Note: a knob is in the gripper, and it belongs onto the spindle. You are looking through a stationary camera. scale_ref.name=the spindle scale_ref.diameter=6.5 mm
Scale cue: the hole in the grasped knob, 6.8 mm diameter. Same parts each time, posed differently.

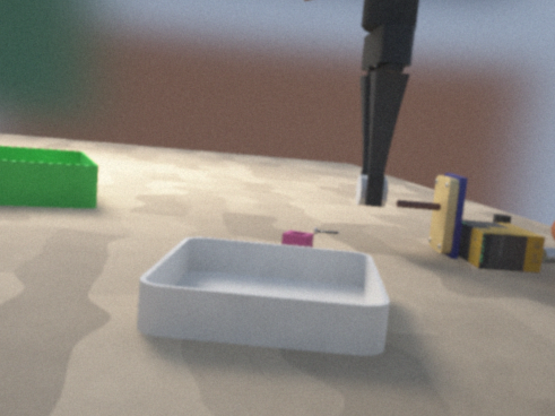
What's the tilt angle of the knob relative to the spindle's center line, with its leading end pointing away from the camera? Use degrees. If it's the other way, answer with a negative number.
0.0

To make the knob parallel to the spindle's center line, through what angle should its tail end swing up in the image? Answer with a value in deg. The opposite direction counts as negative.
0.0
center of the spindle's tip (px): (396, 203)
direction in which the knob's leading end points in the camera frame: [0.99, 0.08, 0.11]

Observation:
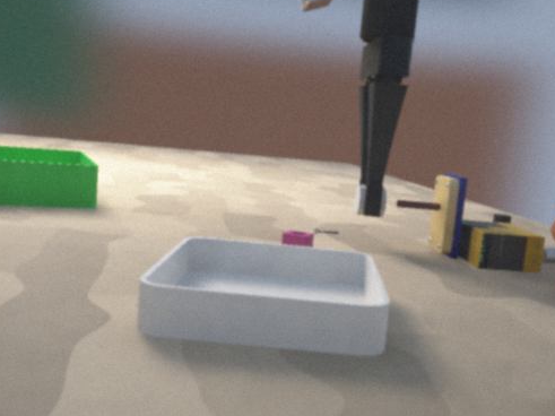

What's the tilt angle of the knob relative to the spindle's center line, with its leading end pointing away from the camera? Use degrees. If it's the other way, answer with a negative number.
0.0

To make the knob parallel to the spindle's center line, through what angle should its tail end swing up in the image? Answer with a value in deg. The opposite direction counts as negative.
0.0
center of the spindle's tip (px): (396, 203)
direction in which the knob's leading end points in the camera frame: [0.99, 0.08, 0.11]
